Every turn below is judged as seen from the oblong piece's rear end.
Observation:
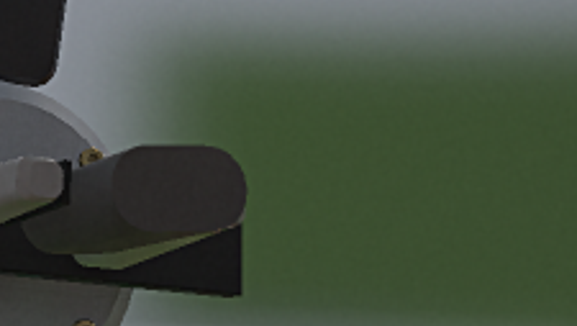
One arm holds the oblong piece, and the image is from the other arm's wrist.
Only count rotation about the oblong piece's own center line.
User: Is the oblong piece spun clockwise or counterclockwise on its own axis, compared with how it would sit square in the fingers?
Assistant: Clockwise
